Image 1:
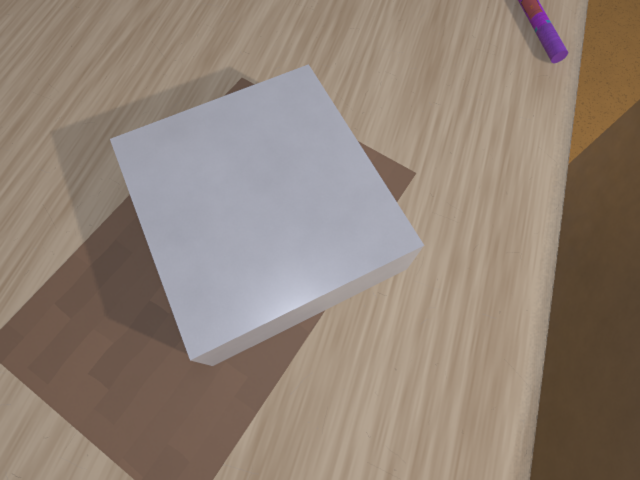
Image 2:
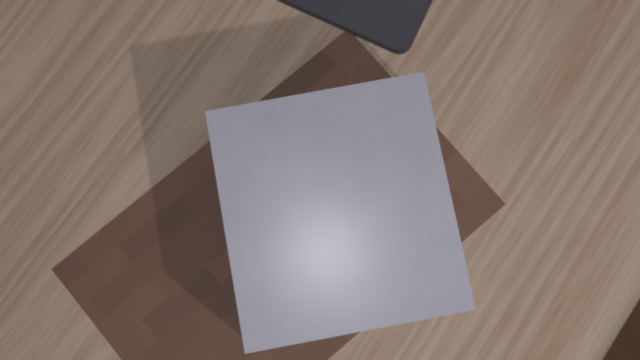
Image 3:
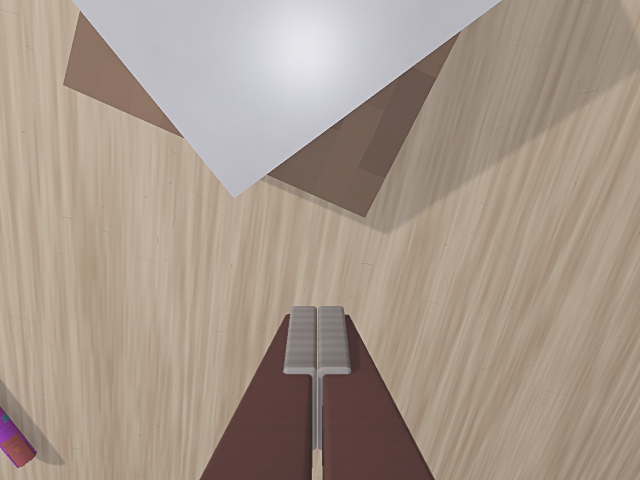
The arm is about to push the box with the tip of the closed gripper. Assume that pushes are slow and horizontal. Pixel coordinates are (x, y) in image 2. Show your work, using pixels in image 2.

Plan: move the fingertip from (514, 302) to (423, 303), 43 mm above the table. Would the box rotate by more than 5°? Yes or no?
Center of mass: (336, 212)
Looking along the push, its line passes 72 mm left of the center of mass.
Pushing on the left turns it clockwise.
Answer: Yes
